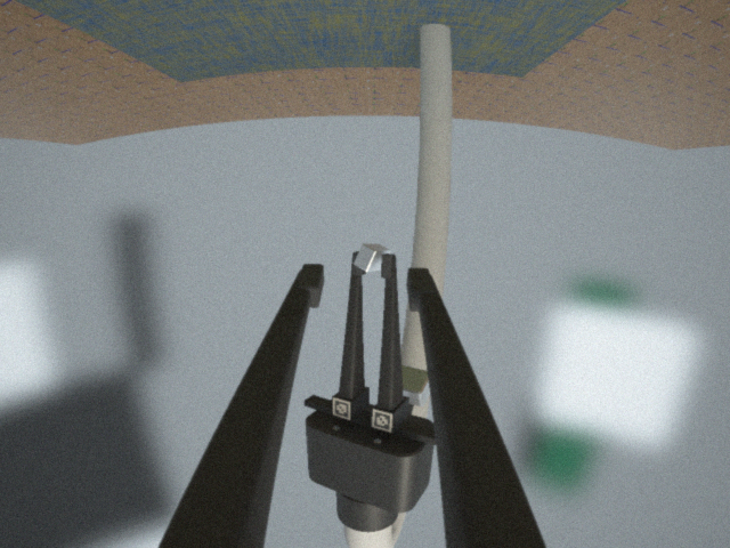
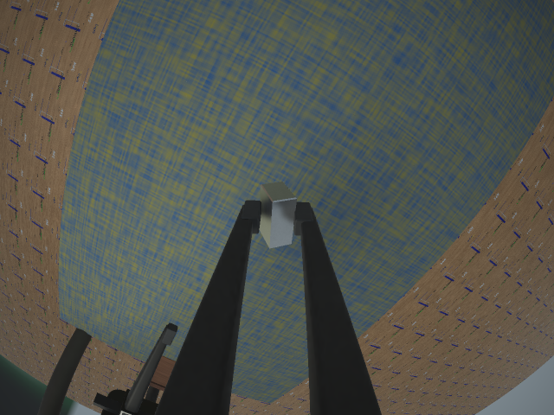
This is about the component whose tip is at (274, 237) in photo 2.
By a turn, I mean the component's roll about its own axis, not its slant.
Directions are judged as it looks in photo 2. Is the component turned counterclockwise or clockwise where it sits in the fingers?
Counterclockwise
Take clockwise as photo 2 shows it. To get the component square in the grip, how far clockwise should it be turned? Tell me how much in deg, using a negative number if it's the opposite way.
23
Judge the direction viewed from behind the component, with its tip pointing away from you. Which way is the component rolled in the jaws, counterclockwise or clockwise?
Counterclockwise
